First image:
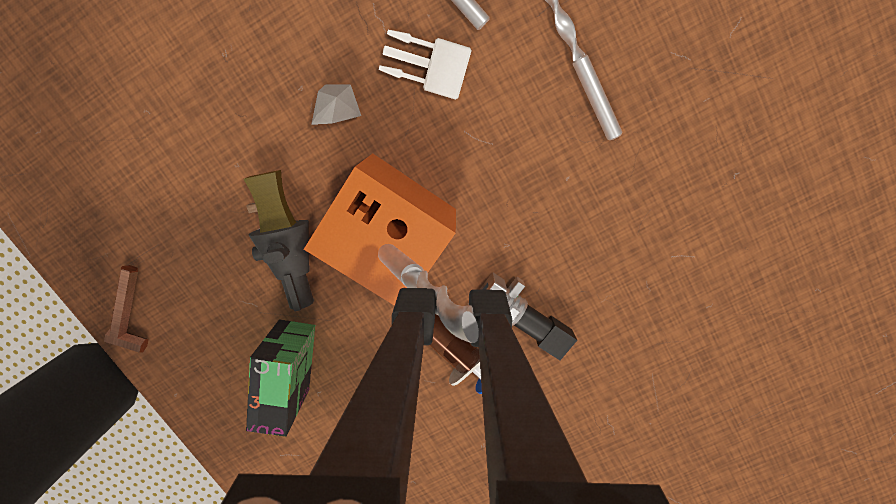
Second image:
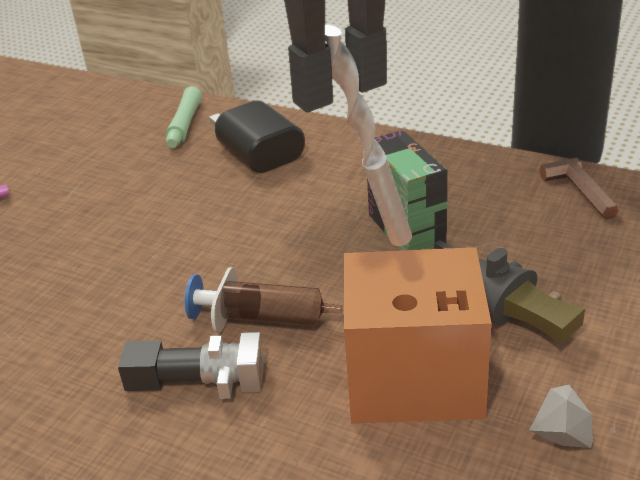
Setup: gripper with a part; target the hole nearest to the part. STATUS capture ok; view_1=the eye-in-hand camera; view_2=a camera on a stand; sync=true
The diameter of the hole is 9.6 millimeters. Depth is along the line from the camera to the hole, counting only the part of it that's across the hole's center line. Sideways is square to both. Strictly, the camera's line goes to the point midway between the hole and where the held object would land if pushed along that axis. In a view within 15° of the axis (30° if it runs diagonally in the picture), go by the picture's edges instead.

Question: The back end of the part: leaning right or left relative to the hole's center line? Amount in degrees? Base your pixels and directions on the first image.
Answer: right, 14°

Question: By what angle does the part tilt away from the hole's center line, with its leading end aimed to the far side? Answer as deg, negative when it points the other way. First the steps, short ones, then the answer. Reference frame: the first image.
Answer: Leading end at [387, 253]
50 mm back along its center line: [418, 280]
If it were straight, that would be at [367, 300]
The difference has a component of 33.9 px to the near side
At about 2.92 px/mm, that's 33.9 / 2.92 = 11.6 mm
Its back end leans asin(11.6 / 50) = 13° that way, so its leading end points to the far side
Answer: 13

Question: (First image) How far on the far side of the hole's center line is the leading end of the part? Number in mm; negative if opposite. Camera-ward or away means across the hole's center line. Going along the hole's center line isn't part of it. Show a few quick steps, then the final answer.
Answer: The first image: leading end at [387, 253], hole at [397, 229]
The second image: leading end at [401, 238], hole at [404, 302]
Let g be the gap along the axis, d the offset away from the first image's camera, and s the offset to the right in the first image
s ≈ 0.2 mm
In the first image it looks 10.6 mm out along the axis: 0.28 g + 0.96 d = 10.6
In the second image it looks 23.4 mm out along the axis: 0.76 g + 0.64 d - 0.14 s = 23.4
Solving: g = 28.5 mm, d = 2.7 mm
Answer: 2.7

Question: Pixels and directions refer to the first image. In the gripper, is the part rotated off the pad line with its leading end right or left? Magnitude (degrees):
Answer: left, 18°
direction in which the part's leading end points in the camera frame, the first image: [-0.30, -0.17, 0.94]
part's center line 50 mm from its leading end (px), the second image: [369, 146]
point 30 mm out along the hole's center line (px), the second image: [403, 239]
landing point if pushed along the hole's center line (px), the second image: [402, 298]
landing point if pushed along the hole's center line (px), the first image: [395, 234]
